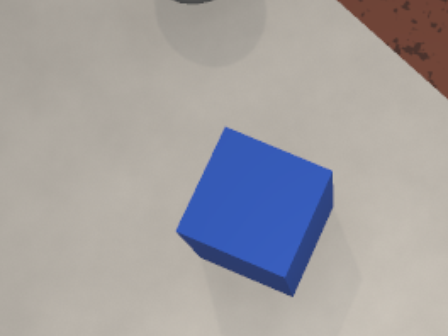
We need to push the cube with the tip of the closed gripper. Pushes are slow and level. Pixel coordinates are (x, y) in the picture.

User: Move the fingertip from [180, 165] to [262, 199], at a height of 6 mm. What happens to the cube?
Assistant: It slides, and turns clockwise by about 30° (seen from above).
